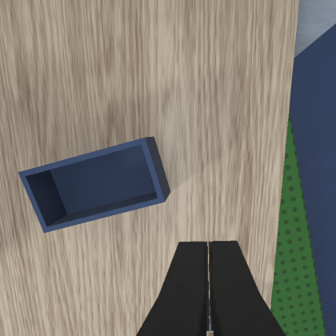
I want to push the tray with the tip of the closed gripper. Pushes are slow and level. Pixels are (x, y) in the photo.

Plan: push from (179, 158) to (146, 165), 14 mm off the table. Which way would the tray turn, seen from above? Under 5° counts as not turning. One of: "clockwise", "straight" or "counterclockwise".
straight
